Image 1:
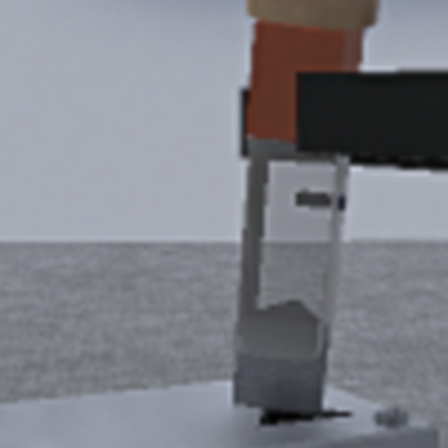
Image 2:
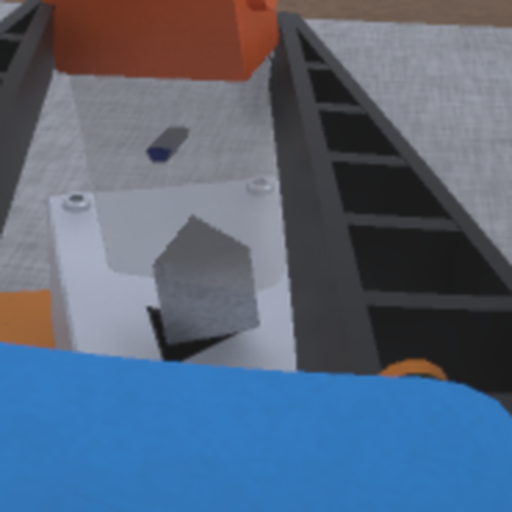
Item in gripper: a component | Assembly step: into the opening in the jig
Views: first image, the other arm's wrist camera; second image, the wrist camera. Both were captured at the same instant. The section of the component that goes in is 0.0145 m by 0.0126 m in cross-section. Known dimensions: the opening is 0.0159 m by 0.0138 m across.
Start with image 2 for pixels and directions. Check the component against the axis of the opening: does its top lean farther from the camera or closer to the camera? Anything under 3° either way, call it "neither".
neither
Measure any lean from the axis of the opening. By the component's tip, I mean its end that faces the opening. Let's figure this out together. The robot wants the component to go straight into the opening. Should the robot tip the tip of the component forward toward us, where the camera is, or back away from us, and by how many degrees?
Forward toward us, 2 degrees.
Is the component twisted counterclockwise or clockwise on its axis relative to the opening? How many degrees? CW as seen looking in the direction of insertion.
clockwise, 36°
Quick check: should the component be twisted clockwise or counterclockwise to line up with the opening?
counterclockwise
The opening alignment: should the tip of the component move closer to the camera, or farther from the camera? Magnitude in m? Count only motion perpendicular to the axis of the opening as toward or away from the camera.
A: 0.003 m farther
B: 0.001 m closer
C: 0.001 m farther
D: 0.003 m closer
B
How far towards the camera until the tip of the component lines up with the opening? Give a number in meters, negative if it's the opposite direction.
0.001
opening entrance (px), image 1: [294, 413]
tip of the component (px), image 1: [280, 402]
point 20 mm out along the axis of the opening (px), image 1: [295, 290]
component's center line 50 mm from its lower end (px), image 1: [306, 94]
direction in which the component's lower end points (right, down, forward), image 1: [-0.10, 0.94, 0.31]
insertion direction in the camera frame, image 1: [-0.02, 0.98, 0.19]
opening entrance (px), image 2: [188, 333]
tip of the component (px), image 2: [210, 322]
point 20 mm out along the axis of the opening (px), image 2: [190, 222]
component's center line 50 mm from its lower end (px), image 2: [162, 27]
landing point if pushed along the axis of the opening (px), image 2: [210, 328]
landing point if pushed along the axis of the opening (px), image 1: [280, 409]
